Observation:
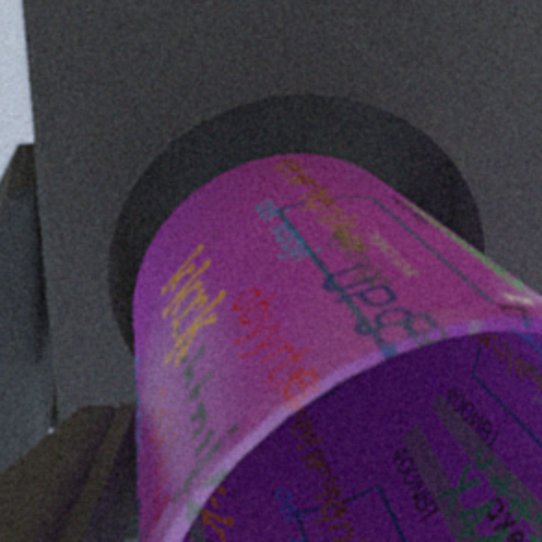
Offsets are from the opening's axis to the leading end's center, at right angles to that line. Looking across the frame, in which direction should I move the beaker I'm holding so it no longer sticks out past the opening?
To the right.
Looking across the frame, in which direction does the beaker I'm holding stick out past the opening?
To the left.
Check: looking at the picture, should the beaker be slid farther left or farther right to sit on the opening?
Farther right
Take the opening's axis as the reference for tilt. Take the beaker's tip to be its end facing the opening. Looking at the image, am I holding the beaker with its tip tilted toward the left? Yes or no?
Yes
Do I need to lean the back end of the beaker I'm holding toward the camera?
Yes.
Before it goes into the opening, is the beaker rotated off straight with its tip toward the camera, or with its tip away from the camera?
It's rotated with its tip toward the camera.
